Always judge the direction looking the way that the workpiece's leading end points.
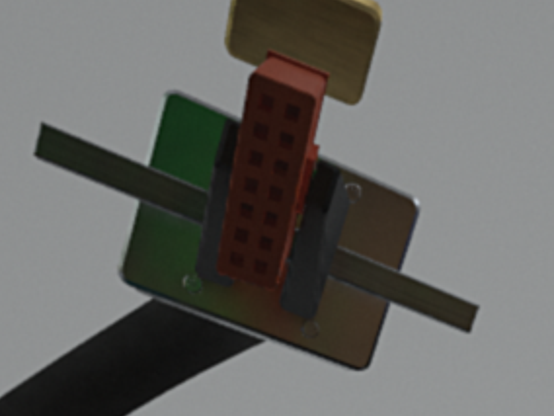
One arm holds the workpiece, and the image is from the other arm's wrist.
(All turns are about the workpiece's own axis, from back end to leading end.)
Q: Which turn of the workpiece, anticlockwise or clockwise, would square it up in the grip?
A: Anticlockwise
